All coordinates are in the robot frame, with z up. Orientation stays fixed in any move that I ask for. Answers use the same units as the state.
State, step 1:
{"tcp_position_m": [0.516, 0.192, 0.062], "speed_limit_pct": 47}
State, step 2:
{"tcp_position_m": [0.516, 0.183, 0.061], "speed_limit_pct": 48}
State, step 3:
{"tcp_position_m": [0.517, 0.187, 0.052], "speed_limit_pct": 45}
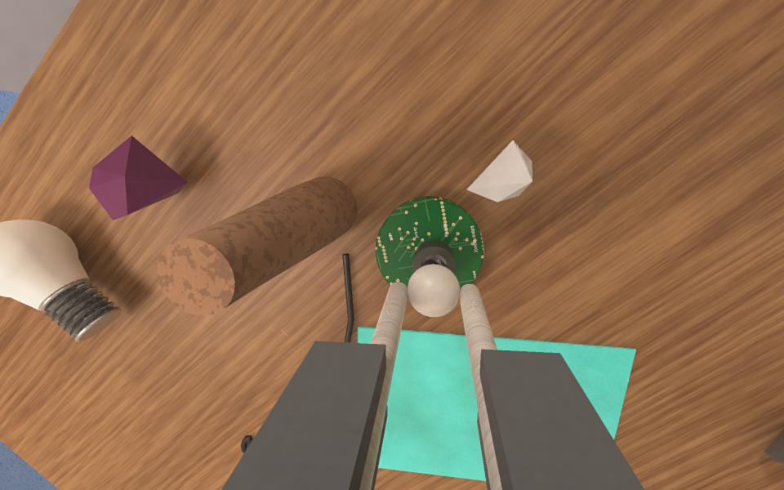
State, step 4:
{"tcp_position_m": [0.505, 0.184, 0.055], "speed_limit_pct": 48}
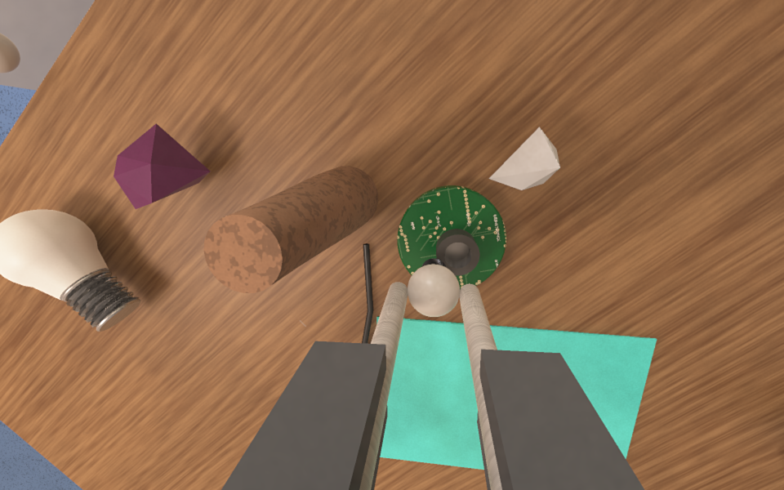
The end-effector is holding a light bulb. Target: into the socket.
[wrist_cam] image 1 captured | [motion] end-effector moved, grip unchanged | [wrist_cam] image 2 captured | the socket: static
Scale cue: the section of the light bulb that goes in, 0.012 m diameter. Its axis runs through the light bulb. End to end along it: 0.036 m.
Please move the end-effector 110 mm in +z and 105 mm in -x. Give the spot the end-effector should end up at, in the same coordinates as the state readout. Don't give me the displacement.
[0.400, 0.184, 0.165]

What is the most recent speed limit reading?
48%

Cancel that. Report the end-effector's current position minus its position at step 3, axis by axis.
[-0.012, -0.003, 0.003]
